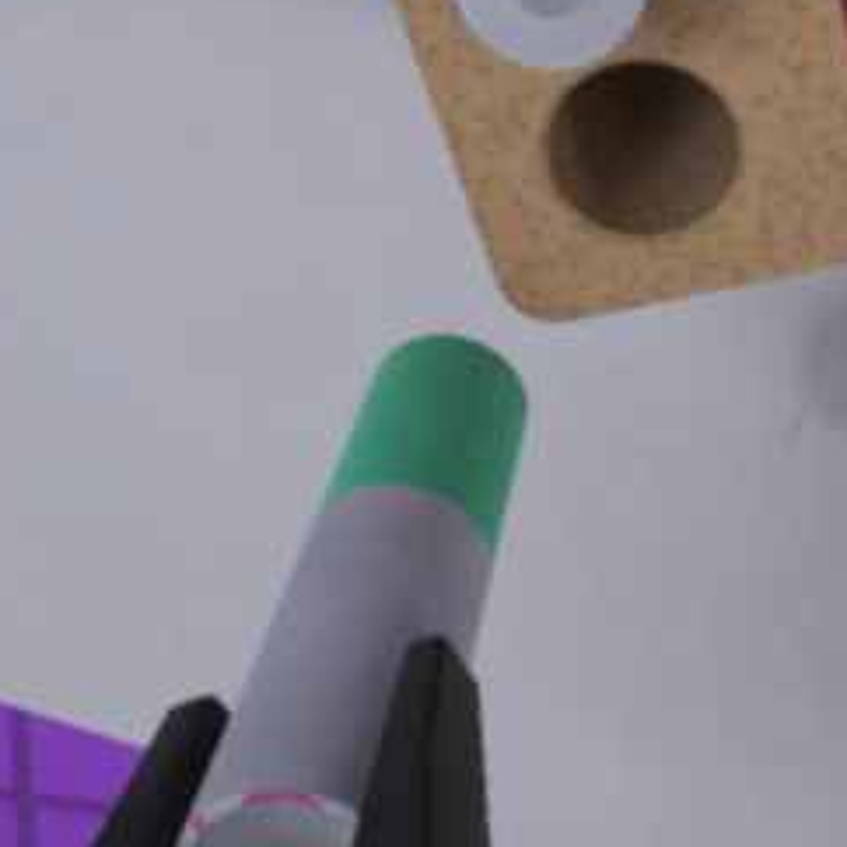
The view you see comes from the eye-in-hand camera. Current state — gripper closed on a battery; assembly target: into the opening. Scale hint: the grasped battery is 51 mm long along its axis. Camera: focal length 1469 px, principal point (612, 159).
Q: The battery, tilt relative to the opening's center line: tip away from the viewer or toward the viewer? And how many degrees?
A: 1 degree away
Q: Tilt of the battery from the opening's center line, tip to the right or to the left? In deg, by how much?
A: 1 degree right
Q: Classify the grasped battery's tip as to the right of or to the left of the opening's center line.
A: Left
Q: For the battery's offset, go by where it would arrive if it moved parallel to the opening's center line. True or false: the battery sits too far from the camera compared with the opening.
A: True
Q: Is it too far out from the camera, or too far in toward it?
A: Too far out from the camera, 23.2 mm.
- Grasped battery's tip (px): (449, 400)
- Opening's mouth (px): (642, 154)
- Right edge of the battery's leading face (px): (528, 417)
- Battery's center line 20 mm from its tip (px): (402, 548)
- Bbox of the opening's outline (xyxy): [545, 64, 739, 239]
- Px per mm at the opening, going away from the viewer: 10.2
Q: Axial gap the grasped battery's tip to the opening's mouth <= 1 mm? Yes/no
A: No
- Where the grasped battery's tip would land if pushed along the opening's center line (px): (466, 342)
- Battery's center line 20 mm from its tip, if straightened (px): (406, 551)
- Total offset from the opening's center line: 26.2 mm
